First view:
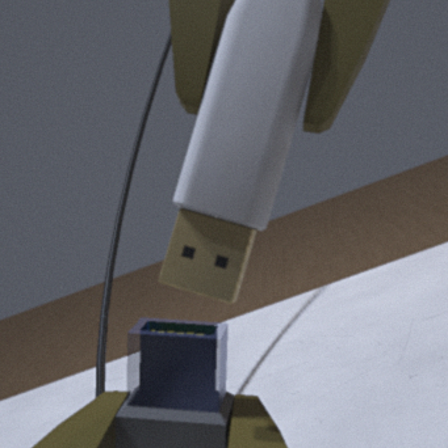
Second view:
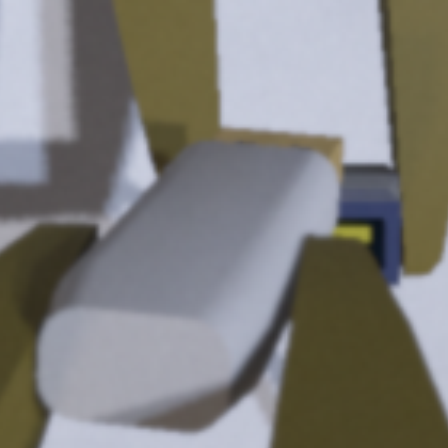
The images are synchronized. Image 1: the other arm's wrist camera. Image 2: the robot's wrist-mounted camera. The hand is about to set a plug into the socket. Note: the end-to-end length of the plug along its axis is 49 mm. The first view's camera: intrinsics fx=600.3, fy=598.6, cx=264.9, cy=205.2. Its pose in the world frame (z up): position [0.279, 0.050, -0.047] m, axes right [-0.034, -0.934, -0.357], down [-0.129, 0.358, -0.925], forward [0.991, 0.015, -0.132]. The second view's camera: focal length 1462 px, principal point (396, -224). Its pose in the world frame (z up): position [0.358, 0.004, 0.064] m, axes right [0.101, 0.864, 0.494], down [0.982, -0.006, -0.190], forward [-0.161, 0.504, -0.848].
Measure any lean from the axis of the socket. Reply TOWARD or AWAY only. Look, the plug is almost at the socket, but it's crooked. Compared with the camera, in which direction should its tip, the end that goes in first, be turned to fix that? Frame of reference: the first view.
AWAY
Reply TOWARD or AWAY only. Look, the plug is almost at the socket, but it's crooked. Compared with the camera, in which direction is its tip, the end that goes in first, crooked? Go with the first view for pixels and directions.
TOWARD
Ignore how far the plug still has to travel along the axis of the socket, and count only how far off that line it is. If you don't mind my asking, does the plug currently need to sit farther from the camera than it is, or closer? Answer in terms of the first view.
farther
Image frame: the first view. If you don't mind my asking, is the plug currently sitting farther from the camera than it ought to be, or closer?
closer
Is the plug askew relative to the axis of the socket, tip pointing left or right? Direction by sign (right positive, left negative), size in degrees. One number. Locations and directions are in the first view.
-14.9
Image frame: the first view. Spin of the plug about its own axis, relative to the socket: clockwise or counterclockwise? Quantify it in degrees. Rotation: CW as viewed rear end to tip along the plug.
Clockwise, 2.1°
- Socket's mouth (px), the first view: (179, 327)
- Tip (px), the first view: (197, 292)
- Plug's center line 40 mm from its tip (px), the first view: (268, 49)
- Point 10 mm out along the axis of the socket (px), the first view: (180, 271)
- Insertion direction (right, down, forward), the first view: [-0.04, 0.99, 0.13]
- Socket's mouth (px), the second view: (323, 244)
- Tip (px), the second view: (282, 153)
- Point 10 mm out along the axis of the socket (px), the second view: (330, 259)
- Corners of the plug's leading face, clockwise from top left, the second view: (222, 125), (344, 135), (342, 182), (220, 171)
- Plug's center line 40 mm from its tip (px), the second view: (171, 314)
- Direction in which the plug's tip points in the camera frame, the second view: [0.11, -0.02, 0.99]
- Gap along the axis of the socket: 0.93 cm
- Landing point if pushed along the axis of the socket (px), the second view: (278, 146)
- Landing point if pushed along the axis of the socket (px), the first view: (195, 349)
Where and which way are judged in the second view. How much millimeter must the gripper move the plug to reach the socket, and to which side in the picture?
4.7 mm to the right
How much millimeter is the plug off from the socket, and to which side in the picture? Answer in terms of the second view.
4.7 mm to the left
